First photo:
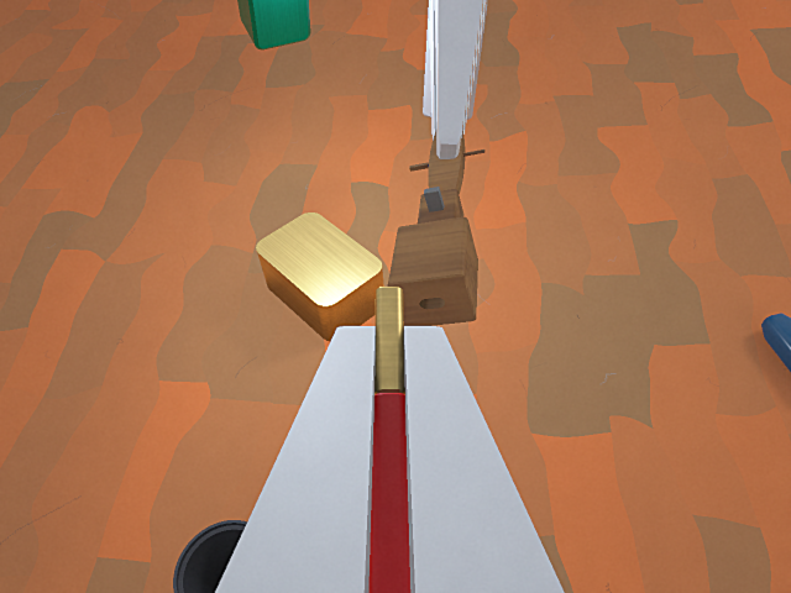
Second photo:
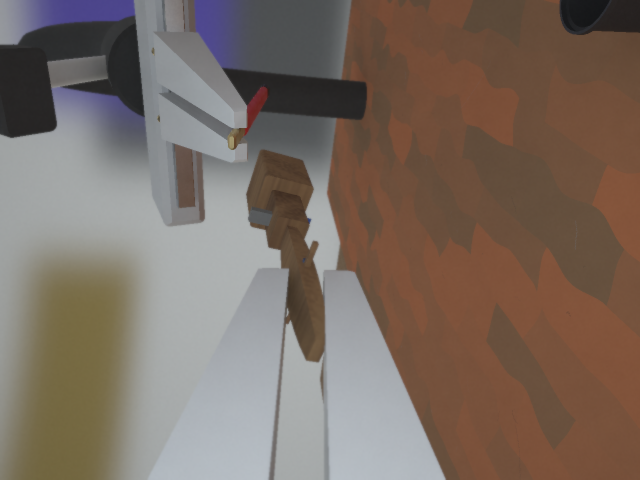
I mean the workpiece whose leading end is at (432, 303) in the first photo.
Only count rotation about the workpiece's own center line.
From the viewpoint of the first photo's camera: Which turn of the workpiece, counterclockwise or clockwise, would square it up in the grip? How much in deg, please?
18 deg clockwise

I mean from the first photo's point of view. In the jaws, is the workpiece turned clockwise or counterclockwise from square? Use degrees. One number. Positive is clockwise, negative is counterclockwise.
-18

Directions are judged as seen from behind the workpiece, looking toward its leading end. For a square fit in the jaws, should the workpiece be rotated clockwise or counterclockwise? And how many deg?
18 deg counterclockwise
